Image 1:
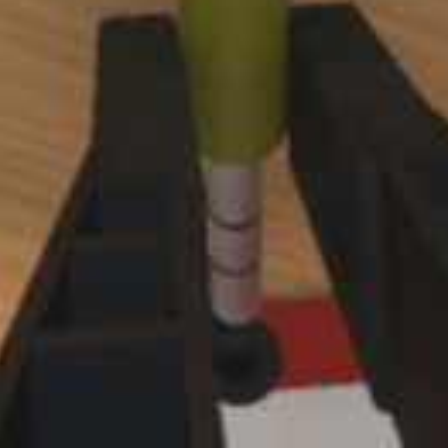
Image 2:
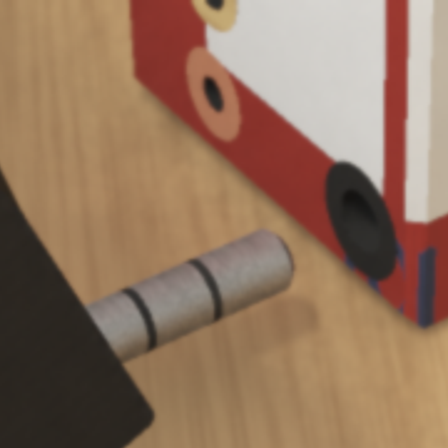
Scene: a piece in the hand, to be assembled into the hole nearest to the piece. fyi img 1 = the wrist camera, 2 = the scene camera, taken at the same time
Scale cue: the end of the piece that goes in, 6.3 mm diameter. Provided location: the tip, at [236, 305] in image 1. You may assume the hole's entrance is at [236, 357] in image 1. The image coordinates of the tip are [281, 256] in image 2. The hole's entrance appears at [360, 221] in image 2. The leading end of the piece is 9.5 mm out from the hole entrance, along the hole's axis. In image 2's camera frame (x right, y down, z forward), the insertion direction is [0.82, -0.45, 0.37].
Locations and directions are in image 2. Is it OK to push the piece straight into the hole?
Yes. It's lined up and straight, so slide it straight in.
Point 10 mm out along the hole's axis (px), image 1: [236, 302]
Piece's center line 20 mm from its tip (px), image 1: [234, 186]
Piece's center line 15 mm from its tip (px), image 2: [152, 313]
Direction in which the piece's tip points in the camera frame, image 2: [0.81, -0.45, 0.37]
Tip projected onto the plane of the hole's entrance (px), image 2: [360, 221]
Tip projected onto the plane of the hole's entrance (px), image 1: [236, 357]
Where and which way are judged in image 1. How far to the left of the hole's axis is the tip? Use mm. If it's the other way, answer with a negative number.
0.0
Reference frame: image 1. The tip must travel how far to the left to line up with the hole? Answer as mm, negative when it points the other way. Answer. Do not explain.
0.0
